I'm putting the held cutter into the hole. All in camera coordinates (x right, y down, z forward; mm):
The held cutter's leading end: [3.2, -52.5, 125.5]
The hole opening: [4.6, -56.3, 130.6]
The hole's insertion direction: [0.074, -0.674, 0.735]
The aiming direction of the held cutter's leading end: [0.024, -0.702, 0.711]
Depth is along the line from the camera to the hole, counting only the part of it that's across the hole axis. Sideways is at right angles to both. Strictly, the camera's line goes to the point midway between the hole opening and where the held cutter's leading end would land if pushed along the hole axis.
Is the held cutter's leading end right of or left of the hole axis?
Left
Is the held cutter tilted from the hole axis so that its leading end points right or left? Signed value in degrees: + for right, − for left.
-3
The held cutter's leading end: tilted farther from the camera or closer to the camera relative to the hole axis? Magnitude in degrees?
Closer, 2°
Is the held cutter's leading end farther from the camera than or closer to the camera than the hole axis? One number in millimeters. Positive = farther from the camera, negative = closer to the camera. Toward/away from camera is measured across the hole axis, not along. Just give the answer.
-1
